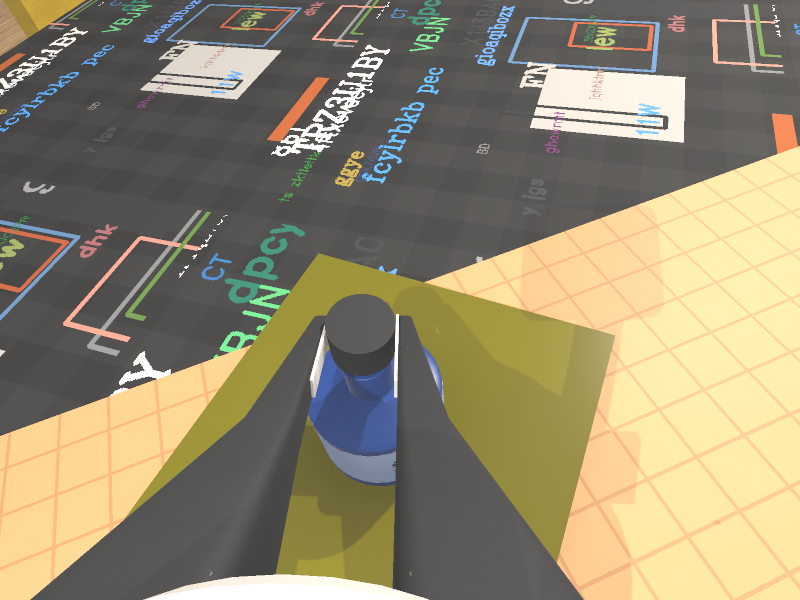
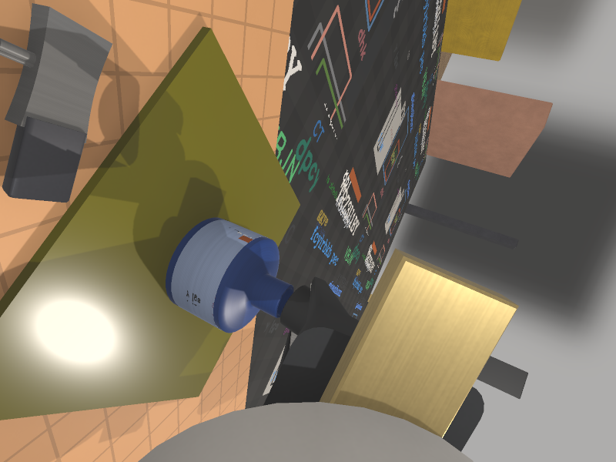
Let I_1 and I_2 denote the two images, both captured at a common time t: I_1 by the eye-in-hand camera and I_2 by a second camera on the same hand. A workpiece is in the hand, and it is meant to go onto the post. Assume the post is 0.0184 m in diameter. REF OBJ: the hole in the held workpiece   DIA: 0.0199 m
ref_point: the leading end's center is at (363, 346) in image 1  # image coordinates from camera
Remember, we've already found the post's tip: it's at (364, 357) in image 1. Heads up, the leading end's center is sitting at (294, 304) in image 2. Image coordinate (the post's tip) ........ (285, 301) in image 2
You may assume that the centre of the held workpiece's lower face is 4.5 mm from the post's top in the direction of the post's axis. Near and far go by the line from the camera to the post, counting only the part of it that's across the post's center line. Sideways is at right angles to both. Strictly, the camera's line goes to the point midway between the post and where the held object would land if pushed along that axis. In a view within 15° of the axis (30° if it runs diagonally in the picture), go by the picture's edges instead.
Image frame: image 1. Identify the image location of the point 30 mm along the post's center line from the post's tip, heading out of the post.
(349, 306)
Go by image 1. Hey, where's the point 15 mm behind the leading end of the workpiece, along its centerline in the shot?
(360, 324)
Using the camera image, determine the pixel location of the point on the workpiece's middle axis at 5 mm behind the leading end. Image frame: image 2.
(301, 309)
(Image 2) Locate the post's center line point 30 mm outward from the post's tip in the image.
(337, 327)
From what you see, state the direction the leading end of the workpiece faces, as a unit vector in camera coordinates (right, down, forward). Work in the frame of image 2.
[-0.81, -0.44, 0.39]
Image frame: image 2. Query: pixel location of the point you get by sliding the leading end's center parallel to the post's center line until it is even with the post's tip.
(286, 301)
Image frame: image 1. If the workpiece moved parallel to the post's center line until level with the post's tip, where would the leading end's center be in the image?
(365, 353)
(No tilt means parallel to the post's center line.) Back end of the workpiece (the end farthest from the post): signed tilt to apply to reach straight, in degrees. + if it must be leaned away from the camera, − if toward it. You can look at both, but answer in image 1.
6°
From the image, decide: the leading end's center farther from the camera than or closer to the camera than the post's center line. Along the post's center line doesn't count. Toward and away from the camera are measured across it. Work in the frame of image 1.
farther
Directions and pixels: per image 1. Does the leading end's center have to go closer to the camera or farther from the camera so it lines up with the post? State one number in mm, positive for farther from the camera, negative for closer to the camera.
-2
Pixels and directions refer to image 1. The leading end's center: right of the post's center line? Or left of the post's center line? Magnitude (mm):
right, 1 mm
